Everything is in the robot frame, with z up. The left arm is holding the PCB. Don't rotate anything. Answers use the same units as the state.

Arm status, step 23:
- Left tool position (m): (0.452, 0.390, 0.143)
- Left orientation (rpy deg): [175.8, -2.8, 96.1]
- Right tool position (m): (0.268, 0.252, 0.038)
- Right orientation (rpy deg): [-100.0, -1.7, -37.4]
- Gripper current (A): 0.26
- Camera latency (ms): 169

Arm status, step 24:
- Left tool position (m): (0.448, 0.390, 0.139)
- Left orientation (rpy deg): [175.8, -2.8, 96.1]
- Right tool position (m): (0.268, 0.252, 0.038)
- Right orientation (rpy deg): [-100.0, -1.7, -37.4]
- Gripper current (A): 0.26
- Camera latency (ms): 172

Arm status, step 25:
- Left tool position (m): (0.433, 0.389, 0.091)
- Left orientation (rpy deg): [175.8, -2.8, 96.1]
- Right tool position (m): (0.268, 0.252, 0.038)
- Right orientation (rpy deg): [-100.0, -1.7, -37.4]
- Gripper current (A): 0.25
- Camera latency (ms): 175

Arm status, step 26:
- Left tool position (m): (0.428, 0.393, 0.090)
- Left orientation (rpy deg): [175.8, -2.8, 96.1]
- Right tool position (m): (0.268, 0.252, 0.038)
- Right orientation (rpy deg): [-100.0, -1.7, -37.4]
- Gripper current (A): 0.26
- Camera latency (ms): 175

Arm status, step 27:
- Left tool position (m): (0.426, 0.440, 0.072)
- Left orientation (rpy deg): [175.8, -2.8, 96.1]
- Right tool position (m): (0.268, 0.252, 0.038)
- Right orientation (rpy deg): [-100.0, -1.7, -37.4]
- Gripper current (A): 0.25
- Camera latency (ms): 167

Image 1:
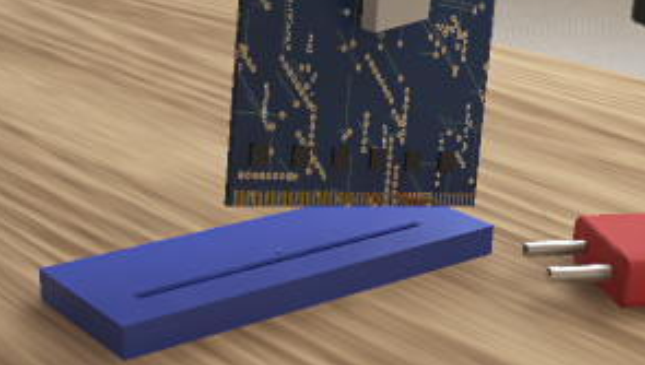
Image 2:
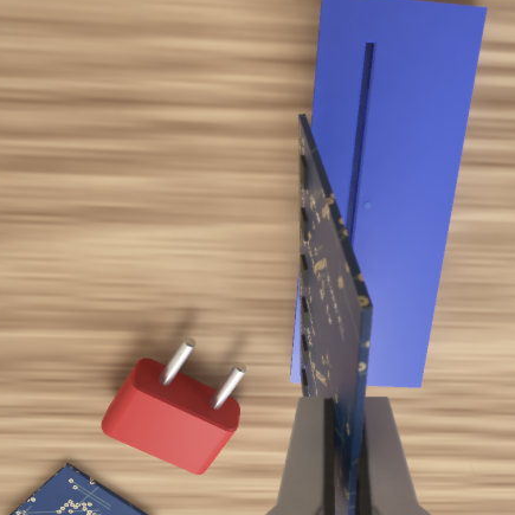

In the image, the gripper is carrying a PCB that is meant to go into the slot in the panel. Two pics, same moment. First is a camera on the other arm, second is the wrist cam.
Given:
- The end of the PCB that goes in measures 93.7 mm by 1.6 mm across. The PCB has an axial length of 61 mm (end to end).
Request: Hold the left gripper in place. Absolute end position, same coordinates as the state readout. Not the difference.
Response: (0.426, 0.440, 0.072)
